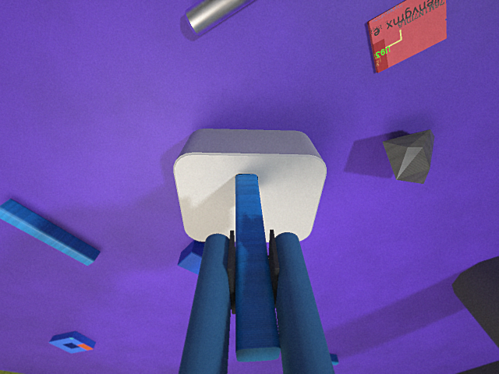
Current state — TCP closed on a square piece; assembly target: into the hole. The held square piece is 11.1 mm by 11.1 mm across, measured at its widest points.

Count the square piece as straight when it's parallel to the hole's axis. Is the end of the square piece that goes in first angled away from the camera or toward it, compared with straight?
toward
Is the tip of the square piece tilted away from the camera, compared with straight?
No
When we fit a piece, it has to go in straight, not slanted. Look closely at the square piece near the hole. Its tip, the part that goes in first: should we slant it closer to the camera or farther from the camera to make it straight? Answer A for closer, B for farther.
B
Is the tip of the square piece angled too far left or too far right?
Too far left
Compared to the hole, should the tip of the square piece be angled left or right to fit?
Right.
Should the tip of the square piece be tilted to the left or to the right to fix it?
The tip should be tilted to the right.
